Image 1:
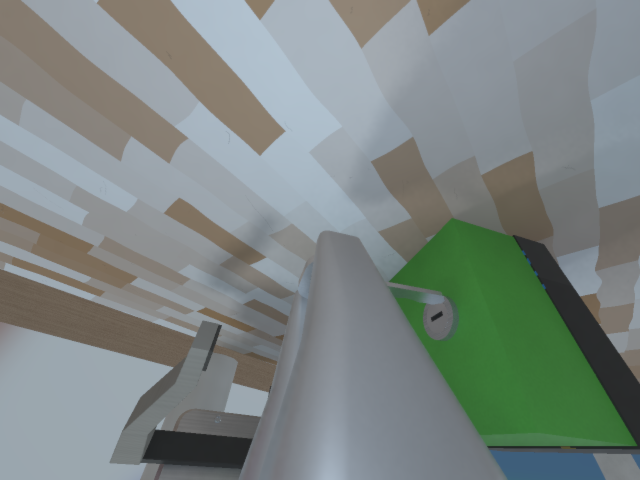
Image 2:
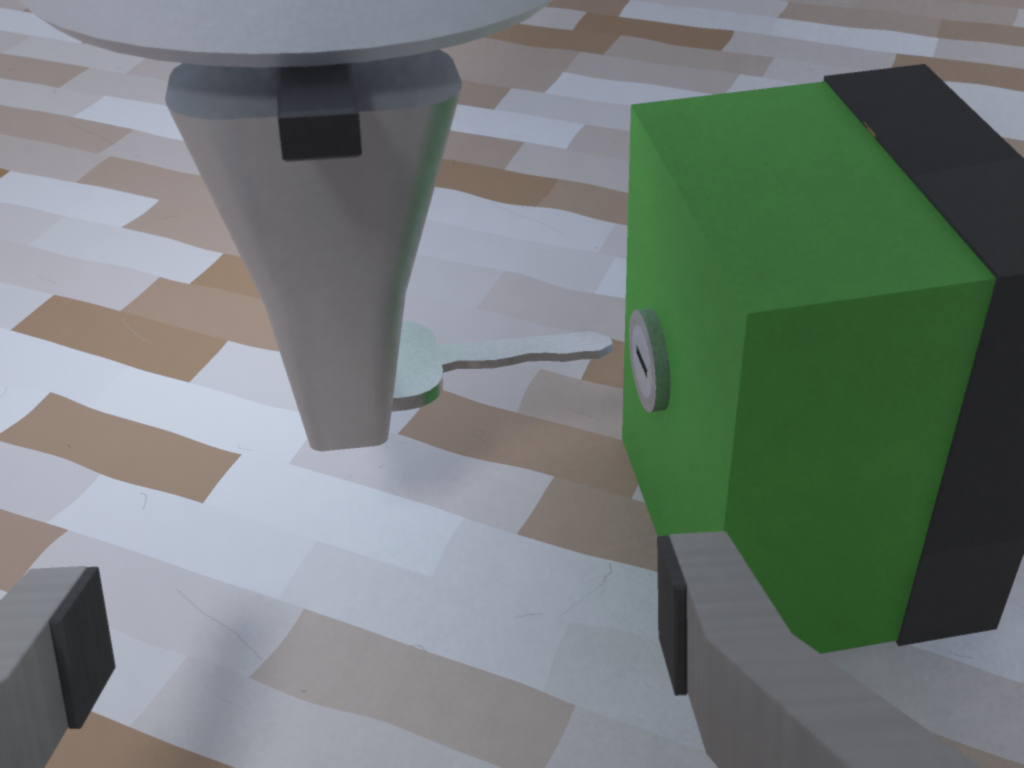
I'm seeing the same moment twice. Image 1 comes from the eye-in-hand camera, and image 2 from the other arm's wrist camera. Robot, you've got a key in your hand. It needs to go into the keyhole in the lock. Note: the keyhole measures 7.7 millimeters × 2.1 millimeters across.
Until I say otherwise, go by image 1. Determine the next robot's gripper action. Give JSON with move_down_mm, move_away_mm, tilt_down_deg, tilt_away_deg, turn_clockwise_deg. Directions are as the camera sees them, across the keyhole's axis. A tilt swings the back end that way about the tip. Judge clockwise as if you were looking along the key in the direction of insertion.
{"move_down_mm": 7.2, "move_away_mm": 6.5, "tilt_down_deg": -3, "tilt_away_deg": 2, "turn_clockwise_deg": 5}
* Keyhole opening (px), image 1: x=436, y=316
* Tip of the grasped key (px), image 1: x=442, y=299
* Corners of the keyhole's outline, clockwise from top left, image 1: x=430, y=317, x=442, y=310, x=443, y=315, x=431, y=322
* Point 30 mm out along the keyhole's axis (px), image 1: x=372, y=302
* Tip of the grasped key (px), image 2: x=611, y=344
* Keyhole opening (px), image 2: x=641, y=361
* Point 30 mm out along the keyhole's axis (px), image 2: x=479, y=384
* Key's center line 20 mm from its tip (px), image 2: x=506, y=353
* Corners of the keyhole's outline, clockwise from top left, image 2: x=636, y=344, x=647, y=369, x=647, y=379, x=636, y=353
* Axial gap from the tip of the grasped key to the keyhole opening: 3.5 mm
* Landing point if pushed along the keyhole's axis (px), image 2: x=628, y=341
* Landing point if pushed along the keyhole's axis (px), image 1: x=449, y=301
